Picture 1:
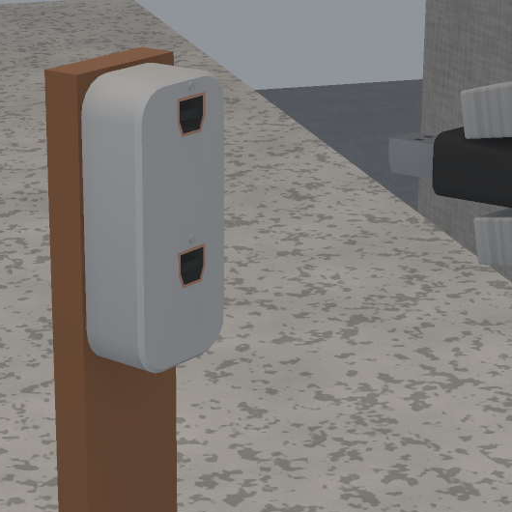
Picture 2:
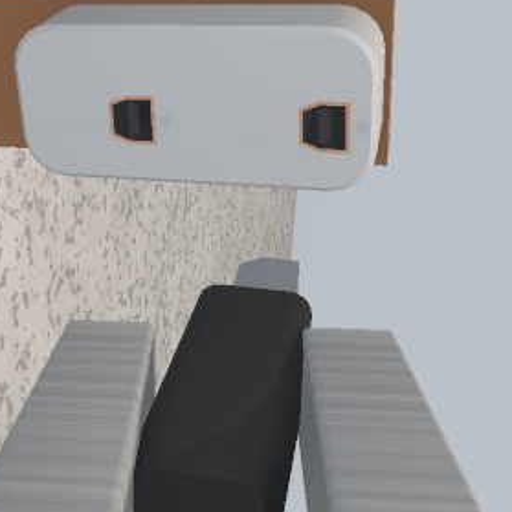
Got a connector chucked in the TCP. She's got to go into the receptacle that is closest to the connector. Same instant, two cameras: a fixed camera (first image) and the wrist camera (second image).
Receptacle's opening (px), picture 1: (191, 114)
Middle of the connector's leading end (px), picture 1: (399, 152)
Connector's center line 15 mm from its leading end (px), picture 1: (463, 162)
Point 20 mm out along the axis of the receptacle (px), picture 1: (263, 127)
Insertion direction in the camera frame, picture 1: [-0.72, -0.19, 0.67]
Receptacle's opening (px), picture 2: (324, 127)
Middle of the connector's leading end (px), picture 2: (269, 285)
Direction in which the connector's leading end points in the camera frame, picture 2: [0.26, -0.36, 0.90]
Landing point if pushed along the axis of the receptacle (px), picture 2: (320, 133)
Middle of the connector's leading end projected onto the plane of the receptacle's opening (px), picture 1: (194, 116)
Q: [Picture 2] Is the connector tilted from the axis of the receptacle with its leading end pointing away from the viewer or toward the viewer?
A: Away
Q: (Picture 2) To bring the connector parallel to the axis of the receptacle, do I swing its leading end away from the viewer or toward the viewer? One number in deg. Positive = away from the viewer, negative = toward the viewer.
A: -2.8
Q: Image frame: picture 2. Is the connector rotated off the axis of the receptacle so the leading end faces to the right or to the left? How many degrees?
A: 1.0 degrees left
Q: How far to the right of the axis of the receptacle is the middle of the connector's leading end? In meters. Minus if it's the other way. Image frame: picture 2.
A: -0.0003
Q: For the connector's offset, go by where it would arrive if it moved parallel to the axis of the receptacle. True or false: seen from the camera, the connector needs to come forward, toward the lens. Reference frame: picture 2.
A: True
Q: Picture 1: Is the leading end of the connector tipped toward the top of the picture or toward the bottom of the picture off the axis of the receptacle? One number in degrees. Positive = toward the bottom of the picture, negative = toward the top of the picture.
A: 1.0
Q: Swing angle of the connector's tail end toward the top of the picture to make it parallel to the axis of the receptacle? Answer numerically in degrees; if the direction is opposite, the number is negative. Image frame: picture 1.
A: -1.0
